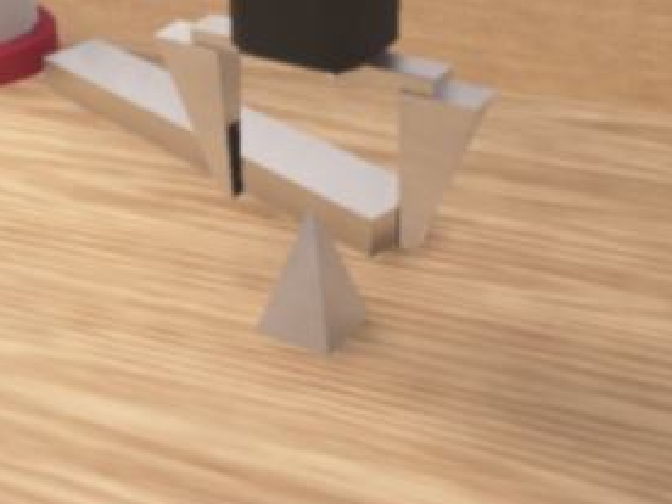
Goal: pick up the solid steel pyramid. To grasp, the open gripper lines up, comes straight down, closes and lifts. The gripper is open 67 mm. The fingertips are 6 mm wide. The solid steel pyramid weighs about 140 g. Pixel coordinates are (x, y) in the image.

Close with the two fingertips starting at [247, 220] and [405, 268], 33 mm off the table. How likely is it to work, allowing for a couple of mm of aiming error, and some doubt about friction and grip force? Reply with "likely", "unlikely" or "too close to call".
too close to call
